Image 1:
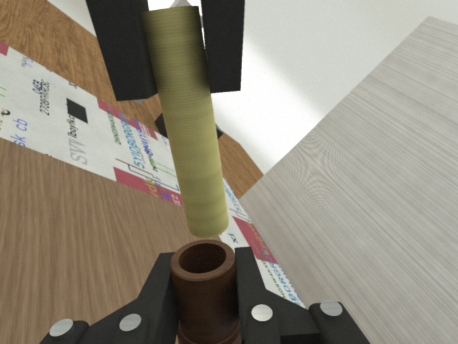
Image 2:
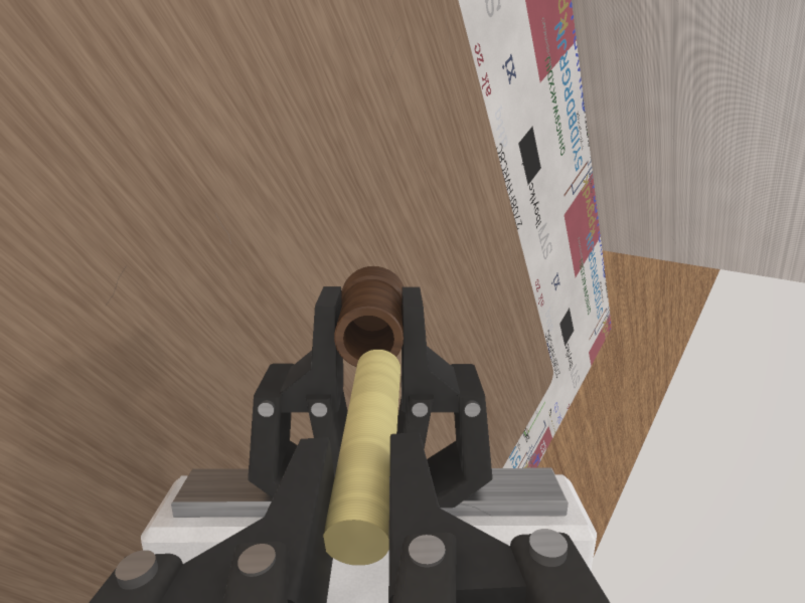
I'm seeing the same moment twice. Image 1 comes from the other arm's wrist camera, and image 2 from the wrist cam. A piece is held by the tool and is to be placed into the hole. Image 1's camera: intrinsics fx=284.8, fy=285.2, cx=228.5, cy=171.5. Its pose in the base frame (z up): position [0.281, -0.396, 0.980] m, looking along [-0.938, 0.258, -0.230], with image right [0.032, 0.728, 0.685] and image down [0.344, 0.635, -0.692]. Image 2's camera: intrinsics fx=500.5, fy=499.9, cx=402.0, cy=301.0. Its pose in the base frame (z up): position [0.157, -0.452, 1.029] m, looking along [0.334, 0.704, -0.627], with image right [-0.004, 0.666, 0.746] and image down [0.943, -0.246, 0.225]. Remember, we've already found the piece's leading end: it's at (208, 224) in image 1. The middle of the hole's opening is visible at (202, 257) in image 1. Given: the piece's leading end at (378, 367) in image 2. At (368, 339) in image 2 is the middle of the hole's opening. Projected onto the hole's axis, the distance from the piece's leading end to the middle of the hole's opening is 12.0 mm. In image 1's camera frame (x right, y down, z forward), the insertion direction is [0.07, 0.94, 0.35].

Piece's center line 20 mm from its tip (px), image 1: (196, 156)
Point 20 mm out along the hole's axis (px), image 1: (194, 194)
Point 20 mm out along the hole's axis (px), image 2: (364, 373)
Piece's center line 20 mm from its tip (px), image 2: (371, 420)
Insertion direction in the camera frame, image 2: [-0.02, -0.33, 0.94]
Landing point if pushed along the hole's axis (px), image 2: (380, 347)
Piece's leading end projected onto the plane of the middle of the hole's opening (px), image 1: (212, 261)
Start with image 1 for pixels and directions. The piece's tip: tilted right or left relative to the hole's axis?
Right
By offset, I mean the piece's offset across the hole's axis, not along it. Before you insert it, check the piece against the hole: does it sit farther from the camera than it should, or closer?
Closer
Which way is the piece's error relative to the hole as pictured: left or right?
Right
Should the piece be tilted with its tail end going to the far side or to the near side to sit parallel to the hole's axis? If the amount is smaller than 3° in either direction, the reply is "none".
Far side
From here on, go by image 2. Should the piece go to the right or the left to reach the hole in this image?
The left
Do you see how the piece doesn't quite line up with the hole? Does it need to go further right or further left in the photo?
It needs to go further left.
